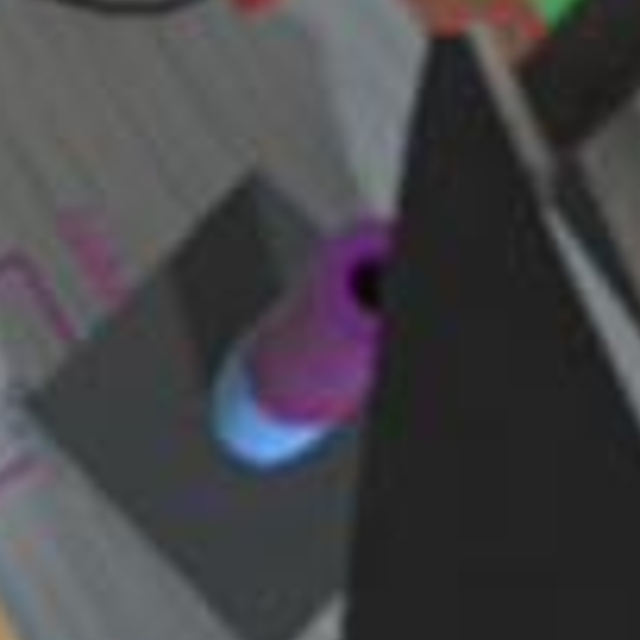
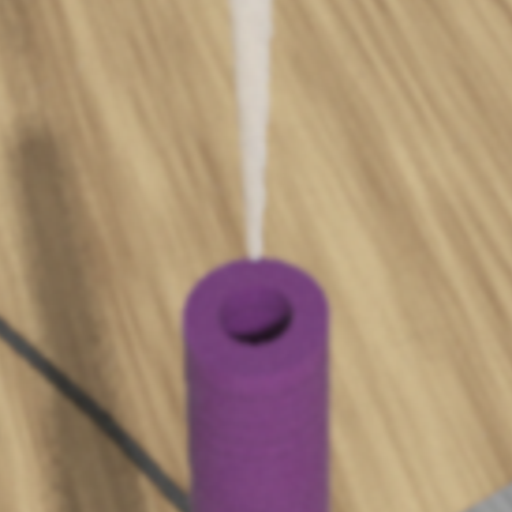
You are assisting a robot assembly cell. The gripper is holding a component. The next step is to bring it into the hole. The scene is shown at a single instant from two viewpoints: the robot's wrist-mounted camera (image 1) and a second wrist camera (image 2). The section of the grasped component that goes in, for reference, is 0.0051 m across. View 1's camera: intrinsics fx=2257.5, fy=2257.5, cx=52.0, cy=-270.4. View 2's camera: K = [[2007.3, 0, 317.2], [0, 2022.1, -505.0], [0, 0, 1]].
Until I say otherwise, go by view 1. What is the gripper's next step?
It's lined up and straight, so push it straight in.
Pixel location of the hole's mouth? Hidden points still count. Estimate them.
[378, 282]
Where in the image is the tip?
[387, 271]
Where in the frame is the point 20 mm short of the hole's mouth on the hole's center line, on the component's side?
[408, 250]
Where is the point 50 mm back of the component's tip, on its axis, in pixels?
[483, 173]
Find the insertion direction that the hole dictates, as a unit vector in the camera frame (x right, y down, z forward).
[0.00, 0.37, 0.93]
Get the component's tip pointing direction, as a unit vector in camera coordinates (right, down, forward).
[0.00, 0.37, 0.93]
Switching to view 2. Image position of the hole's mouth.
[256, 314]
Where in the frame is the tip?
[254, 255]
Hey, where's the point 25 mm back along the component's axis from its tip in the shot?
[250, 13]
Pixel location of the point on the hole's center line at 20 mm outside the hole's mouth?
[251, 130]
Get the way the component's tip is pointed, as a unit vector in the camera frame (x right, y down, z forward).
[0.00, 0.90, 0.43]
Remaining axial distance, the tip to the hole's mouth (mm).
7 mm
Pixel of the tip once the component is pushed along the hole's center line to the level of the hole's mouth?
[255, 313]
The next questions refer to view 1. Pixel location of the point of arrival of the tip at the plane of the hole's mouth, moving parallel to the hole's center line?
[378, 281]
